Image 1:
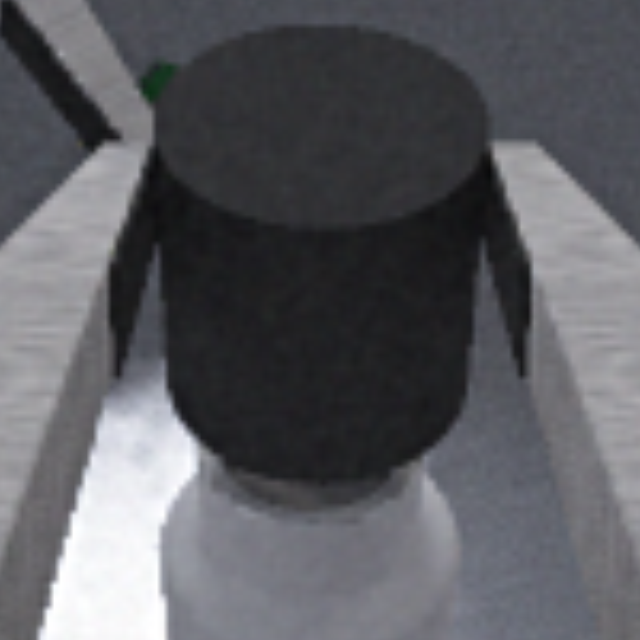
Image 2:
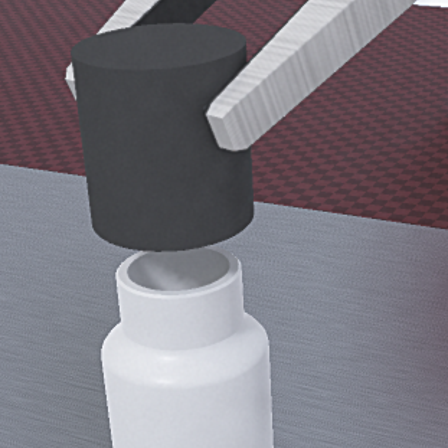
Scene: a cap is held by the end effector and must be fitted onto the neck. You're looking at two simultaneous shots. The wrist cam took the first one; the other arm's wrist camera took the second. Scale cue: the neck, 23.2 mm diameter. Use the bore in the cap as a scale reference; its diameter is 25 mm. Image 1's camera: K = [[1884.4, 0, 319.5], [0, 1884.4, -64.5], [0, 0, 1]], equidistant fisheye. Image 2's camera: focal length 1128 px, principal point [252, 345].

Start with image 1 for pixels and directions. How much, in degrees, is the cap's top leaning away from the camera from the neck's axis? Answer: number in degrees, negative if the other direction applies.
0

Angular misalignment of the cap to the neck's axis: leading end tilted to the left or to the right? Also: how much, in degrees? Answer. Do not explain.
0°

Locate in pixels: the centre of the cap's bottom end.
[317, 375]

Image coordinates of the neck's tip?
[310, 440]

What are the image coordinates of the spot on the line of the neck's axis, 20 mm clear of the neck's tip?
[312, 294]

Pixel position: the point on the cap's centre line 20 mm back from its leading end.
[319, 218]

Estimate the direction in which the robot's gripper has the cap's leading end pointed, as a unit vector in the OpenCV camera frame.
[-0.01, 0.85, 0.52]

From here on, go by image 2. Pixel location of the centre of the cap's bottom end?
[173, 218]

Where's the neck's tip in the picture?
[178, 267]

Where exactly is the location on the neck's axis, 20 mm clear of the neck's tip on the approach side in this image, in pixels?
[169, 164]

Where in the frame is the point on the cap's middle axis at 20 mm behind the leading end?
[164, 110]

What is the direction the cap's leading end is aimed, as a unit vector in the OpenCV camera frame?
[0.04, 0.87, 0.49]

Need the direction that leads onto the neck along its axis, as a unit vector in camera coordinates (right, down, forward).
[0.04, 0.87, 0.49]

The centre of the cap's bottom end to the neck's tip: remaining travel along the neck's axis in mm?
9.6 mm

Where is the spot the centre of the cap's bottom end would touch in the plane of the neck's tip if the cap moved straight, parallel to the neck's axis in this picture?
[177, 266]

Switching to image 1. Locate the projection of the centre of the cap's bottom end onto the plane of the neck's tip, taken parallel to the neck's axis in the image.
[316, 442]

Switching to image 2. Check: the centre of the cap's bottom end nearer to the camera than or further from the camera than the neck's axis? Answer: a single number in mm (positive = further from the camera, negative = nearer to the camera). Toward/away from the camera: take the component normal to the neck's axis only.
+0.6
